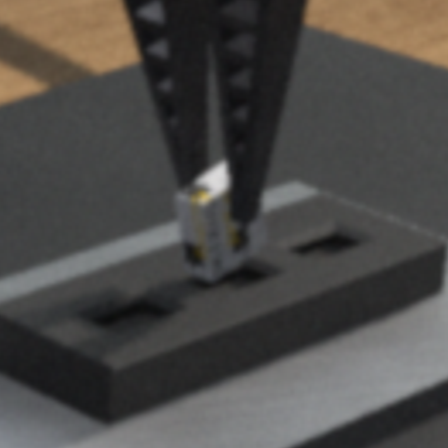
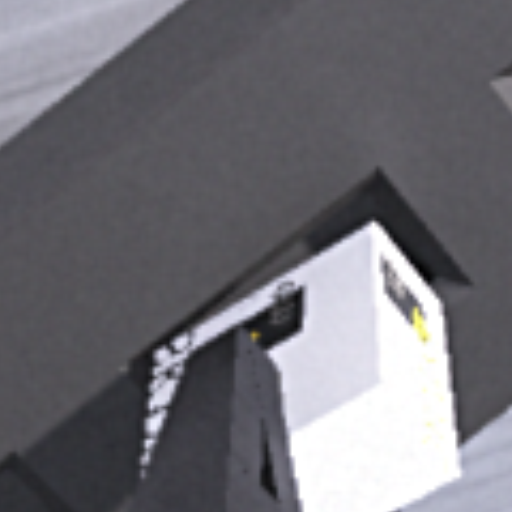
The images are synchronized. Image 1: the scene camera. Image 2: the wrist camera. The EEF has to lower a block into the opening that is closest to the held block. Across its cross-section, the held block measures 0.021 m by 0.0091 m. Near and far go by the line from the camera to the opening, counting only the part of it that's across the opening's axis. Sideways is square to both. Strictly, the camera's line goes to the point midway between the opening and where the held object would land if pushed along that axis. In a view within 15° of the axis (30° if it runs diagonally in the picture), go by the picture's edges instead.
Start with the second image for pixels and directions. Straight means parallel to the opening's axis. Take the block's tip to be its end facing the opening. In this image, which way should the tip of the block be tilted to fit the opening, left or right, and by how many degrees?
Left, 15 degrees
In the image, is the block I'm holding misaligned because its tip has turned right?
Yes
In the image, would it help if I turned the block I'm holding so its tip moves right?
No
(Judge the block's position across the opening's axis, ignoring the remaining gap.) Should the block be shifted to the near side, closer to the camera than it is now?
No
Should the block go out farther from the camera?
Yes
